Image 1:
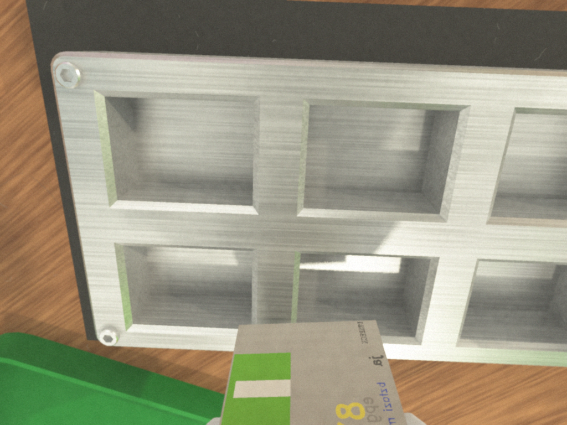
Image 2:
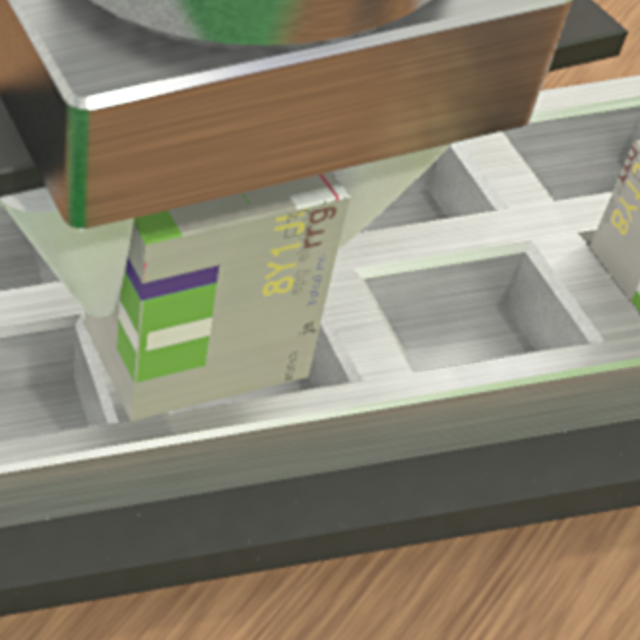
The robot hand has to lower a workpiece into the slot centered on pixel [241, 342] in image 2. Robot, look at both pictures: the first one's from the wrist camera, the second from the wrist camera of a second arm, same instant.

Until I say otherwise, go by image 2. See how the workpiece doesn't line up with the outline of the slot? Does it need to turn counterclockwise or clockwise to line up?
clockwise

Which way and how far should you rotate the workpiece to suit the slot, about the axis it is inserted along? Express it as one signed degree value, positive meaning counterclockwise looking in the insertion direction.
-6°

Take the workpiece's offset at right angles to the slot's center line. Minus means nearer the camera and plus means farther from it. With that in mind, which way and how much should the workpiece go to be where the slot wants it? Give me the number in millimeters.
+17.6 mm

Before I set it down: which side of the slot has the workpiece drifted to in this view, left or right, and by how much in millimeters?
Left, 9.8 millimeters
